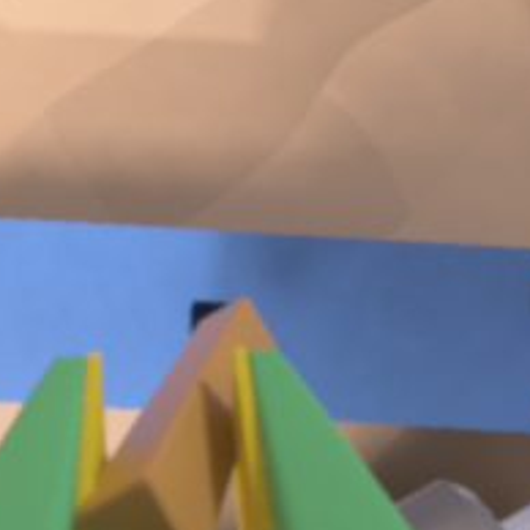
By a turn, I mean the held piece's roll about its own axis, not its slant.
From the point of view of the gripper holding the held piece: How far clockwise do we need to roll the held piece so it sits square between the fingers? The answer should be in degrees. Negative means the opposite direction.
31
